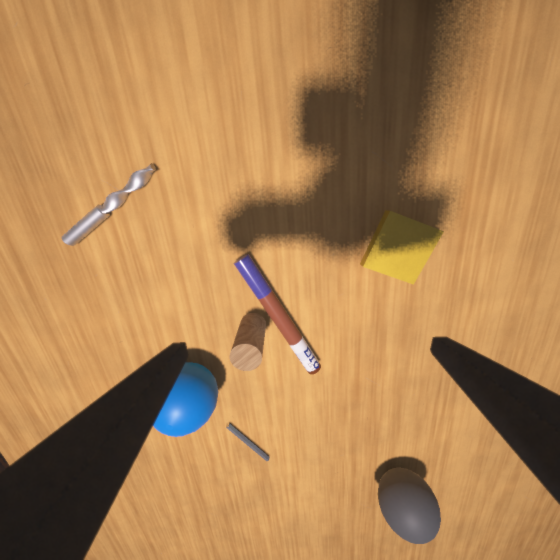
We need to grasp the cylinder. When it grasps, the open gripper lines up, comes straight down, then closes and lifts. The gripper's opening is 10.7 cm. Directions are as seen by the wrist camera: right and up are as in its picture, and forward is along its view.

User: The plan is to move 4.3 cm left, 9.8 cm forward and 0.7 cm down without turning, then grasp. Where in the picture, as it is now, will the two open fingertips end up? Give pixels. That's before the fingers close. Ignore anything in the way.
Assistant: (182, 323) and (306, 320)

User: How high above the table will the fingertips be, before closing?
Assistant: 3.6 cm

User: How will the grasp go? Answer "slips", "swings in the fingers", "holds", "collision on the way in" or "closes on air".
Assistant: closes on air

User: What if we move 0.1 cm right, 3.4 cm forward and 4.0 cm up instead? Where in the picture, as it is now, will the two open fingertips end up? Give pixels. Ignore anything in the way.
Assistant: (211, 263) and (395, 258)

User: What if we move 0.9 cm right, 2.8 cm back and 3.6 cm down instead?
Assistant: (180, 483) and (513, 479)

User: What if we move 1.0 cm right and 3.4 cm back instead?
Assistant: (175, 382) and (540, 375)

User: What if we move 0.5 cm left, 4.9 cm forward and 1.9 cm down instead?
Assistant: (208, 355) and (373, 352)
